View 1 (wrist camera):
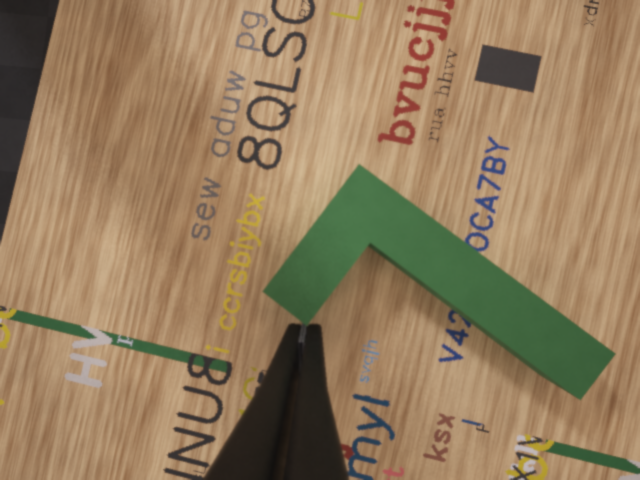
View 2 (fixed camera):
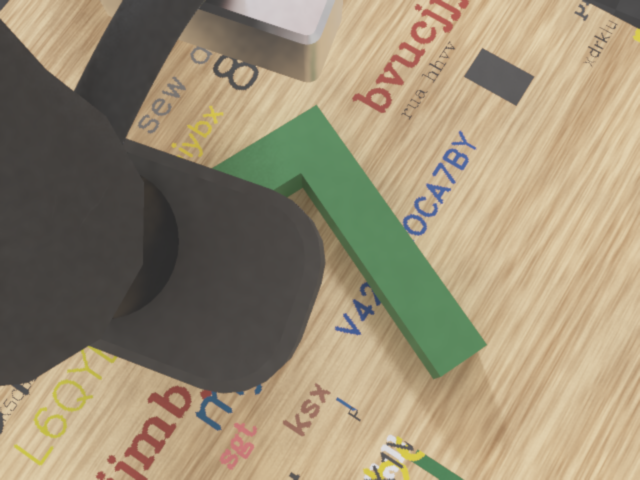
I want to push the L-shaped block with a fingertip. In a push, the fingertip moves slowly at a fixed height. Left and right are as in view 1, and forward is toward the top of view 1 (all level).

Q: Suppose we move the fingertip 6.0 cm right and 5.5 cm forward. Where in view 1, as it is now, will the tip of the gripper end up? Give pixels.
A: (437, 219)

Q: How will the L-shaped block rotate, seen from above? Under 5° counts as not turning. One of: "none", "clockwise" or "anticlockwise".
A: clockwise

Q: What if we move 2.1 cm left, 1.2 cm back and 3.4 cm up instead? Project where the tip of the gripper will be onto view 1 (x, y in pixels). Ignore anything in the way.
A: (234, 410)
